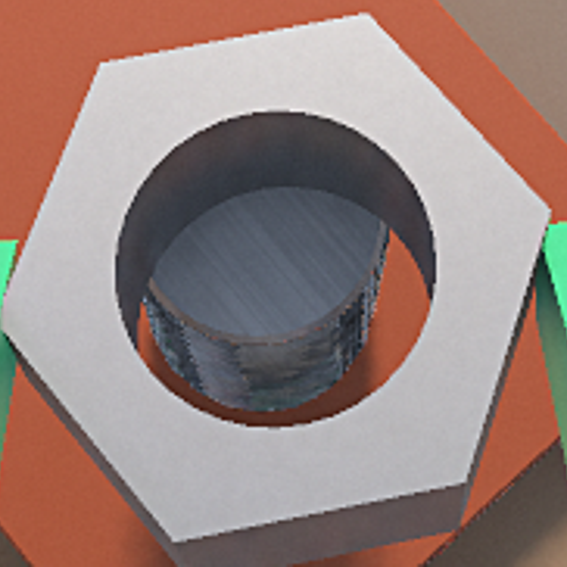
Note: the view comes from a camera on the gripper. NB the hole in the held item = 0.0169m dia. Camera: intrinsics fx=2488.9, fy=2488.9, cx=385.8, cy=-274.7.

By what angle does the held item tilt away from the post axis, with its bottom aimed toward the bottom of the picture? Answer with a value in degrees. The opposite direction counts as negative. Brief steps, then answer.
Bottom at (285, 329)
10 mm back along its center line: (278, 282)
If it were straight, that would be at (285, 300)
The difference has a component of 17.3 px toward the top of the picture
At about 18.88 px/mm, that's 17.3 / 18.88 = 0.9 mm
Its tail end leans asin(0.9 / 10) = 5° that way, so its bottom points toward the bottom of the picture
So: 5
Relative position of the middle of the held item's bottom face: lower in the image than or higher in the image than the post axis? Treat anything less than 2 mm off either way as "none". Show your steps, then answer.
Bottom at (285, 329), post at (257, 210)
Gap along the axis ≈ 1.5 mm
Pushed straight on, it lands at (285, 334)
Its miss has a component of 123.1 px toward the bottom of the picture
Scale that way ≈ 17.3 px/mm
Offset = 123.1 / 17.3 = 7.1 mm
So: Lower
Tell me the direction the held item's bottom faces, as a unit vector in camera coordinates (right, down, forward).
[0.00, 0.47, 0.88]
